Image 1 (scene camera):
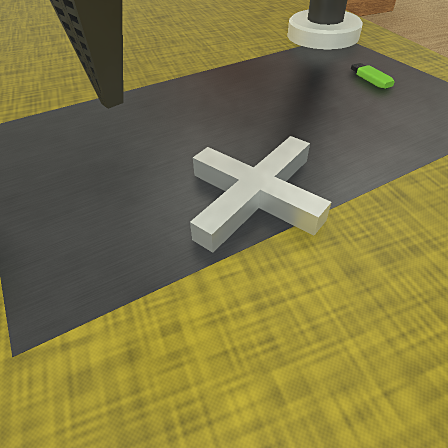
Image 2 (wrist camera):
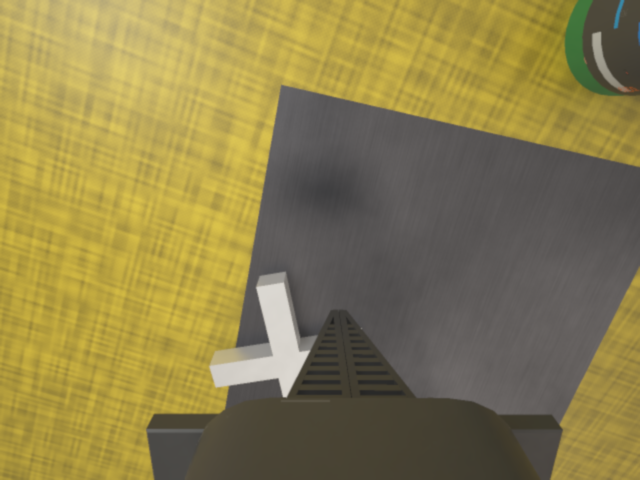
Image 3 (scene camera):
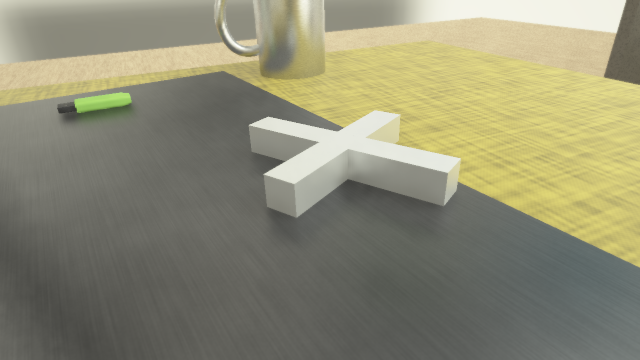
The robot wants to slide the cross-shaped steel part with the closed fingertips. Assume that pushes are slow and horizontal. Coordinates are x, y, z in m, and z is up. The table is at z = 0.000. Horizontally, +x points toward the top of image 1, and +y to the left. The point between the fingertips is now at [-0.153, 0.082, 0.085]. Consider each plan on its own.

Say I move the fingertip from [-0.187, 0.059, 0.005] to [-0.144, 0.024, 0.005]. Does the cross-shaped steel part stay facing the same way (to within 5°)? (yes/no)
yes

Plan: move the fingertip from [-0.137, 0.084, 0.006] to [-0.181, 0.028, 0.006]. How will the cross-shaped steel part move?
It slides, and turns counterclockwise by about 25° (seen from above).

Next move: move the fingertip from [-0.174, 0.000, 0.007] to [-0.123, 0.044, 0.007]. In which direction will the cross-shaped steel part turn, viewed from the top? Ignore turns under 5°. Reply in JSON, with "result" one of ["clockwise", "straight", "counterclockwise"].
{"result": "clockwise"}
